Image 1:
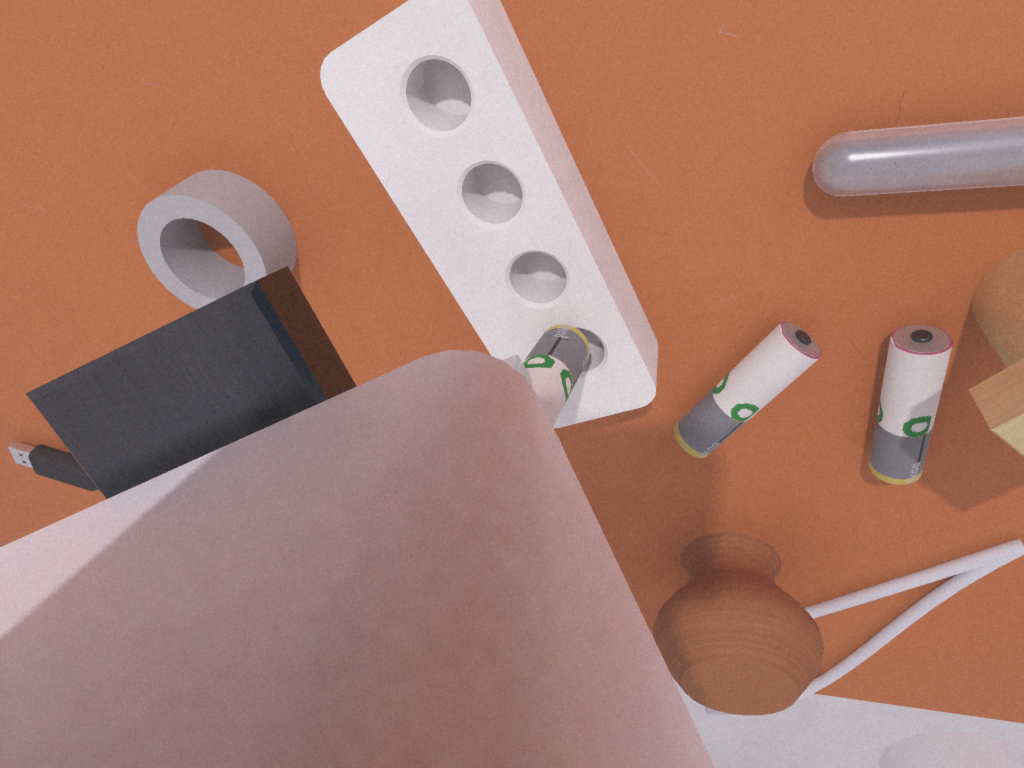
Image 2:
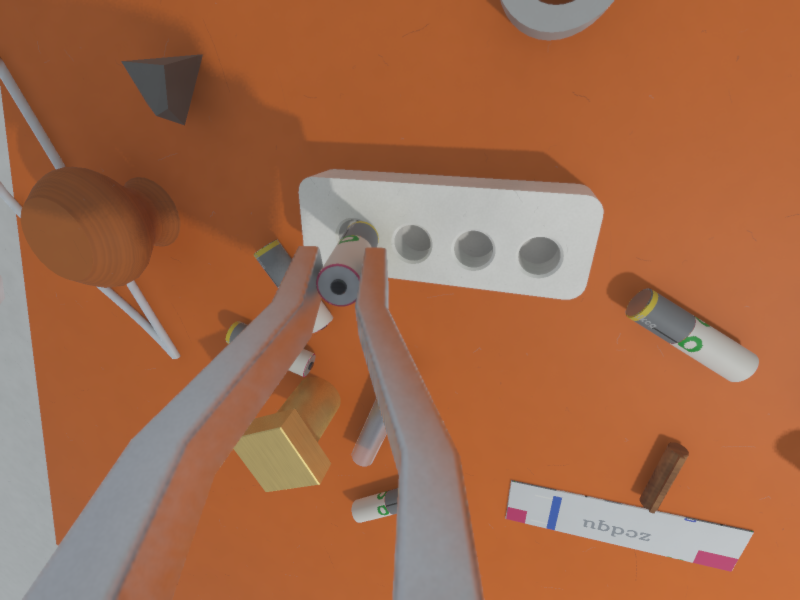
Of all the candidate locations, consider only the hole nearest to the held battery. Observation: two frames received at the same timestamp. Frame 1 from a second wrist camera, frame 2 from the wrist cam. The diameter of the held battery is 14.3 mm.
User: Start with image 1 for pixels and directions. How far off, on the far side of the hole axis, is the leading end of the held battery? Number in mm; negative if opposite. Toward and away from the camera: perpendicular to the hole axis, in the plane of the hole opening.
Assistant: -2.7
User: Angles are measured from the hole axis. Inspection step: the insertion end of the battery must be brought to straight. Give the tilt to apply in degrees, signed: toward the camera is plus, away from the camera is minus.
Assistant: 10°
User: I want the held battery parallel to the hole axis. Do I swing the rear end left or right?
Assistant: right
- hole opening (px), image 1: [576, 353]
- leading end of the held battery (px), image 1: [564, 347]
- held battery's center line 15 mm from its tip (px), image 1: [550, 371]
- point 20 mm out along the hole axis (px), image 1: [566, 398]
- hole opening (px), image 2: [354, 238]
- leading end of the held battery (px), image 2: [361, 237]
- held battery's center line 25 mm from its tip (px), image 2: [352, 258]
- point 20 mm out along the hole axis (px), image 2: [335, 253]
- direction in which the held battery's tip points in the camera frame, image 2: [0.05, -0.43, 0.90]
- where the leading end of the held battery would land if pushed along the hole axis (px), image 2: [363, 236]
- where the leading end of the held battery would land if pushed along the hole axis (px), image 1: [566, 342]
